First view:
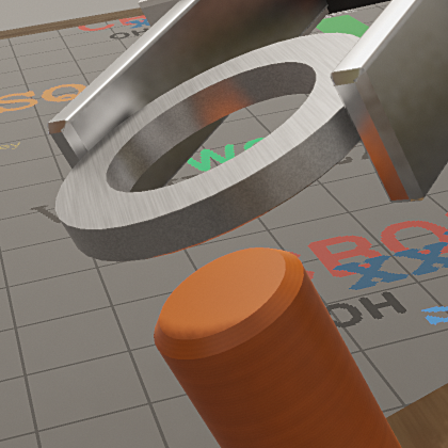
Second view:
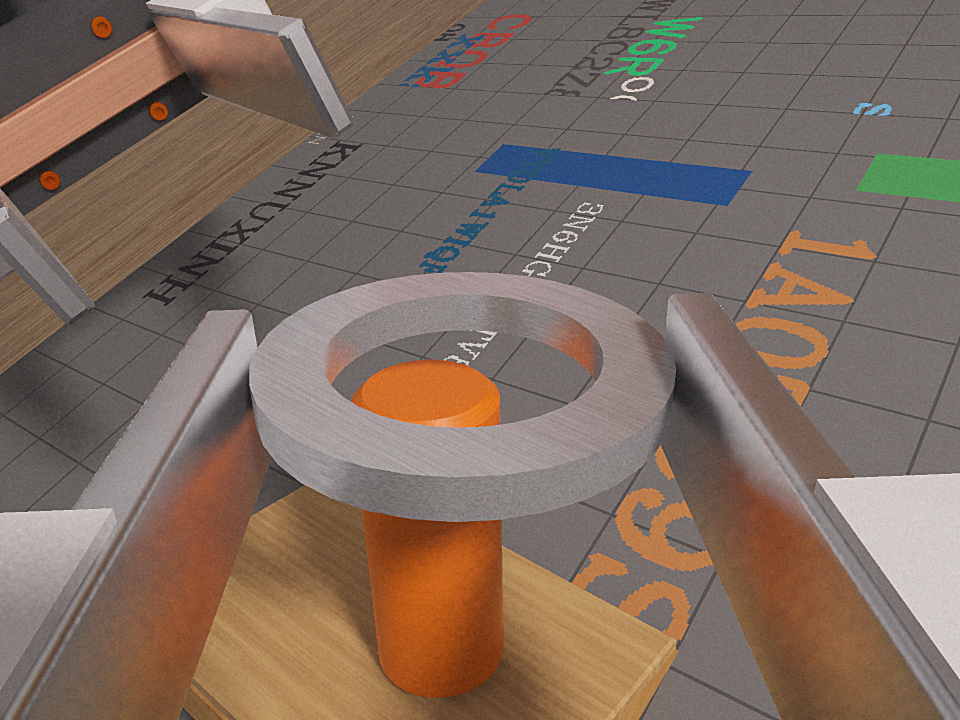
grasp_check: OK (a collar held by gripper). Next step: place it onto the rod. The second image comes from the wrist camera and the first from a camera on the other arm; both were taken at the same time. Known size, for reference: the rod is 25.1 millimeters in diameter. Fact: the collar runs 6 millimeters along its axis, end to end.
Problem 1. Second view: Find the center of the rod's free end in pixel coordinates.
(424, 388)

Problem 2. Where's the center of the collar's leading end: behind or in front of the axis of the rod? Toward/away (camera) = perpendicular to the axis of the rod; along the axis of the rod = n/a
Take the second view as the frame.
in front

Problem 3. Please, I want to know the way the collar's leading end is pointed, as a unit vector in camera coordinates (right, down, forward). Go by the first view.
[0.44, 0.80, 0.41]

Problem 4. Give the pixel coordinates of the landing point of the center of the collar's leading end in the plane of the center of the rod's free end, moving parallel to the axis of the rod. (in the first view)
(256, 210)

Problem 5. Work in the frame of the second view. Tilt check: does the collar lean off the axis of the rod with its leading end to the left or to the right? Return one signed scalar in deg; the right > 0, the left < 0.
-1

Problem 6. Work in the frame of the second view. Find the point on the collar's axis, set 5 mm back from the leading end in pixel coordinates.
(463, 358)

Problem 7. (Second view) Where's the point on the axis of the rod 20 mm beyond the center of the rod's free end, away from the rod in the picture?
(417, 275)

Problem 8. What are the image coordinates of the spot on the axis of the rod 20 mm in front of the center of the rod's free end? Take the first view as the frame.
(158, 184)

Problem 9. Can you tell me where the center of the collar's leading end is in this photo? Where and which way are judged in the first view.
(227, 156)

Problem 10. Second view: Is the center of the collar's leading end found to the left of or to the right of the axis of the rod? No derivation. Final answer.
right

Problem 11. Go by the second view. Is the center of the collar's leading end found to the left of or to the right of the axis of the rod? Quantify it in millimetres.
right, 6 mm

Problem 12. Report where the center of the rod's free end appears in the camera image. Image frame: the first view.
(221, 291)

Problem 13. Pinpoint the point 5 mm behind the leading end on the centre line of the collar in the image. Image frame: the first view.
(212, 130)

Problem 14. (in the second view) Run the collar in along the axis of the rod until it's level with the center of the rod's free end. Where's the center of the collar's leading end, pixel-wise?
(466, 456)

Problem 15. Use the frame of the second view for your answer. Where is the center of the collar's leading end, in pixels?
(463, 390)

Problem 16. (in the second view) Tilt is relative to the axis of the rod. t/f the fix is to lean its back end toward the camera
false

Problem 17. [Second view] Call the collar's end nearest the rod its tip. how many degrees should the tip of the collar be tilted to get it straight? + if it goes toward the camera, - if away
+2°
